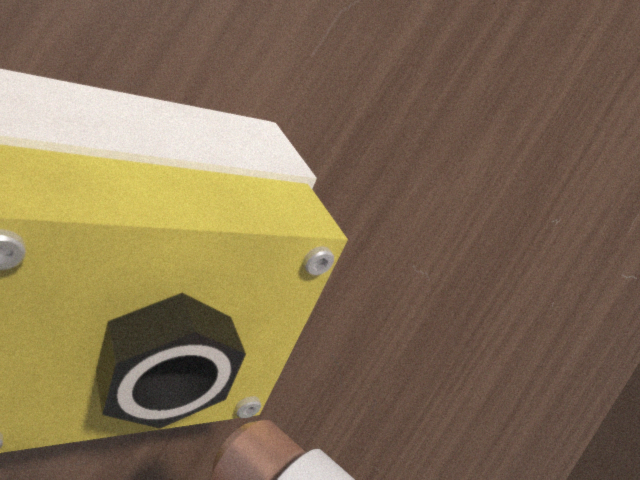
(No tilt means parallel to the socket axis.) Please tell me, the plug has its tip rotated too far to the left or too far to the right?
Too far to the left.

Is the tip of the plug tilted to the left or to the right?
The tip is tilted to the left.

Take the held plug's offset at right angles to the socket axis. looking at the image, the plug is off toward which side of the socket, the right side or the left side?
the right side

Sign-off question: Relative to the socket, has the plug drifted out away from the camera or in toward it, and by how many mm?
Out away from the camera, 10.1 mm

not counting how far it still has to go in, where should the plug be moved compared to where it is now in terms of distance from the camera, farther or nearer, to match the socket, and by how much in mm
nearer, 10.1 mm
